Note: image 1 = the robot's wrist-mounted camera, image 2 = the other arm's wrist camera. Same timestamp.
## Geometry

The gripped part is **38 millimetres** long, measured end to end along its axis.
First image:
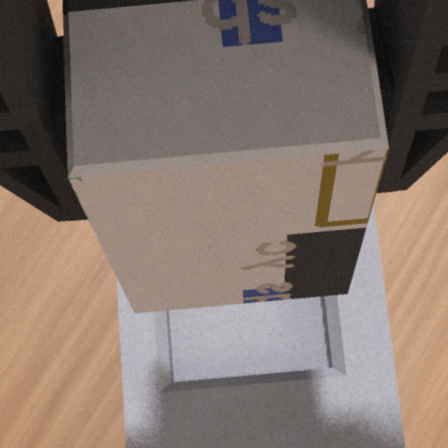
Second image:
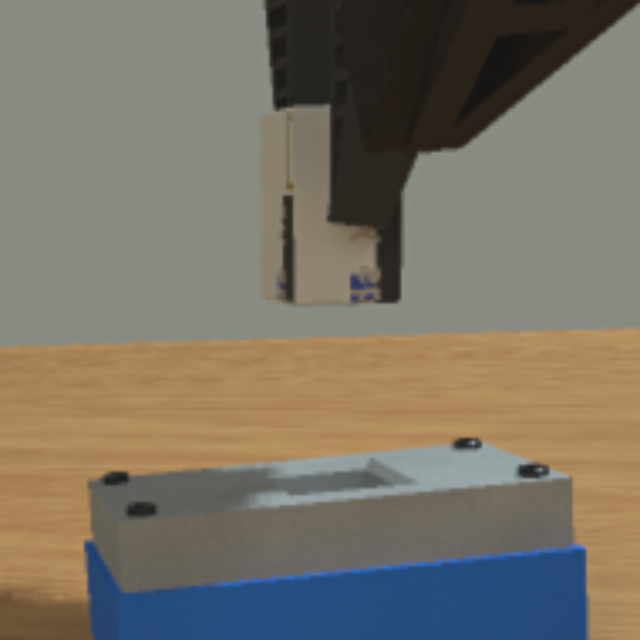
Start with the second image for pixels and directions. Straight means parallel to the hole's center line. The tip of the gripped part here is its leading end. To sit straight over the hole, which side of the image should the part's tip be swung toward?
Right
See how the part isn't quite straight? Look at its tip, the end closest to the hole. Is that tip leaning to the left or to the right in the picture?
Left
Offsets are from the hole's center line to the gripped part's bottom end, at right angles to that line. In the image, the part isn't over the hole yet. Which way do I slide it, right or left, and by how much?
Left, 0.9 mm
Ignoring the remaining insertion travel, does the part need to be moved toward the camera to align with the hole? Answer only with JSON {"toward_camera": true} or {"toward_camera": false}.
{"toward_camera": true}
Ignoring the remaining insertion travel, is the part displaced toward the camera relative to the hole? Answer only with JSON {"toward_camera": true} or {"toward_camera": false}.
{"toward_camera": false}
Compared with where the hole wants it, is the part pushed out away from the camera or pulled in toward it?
Pushed out
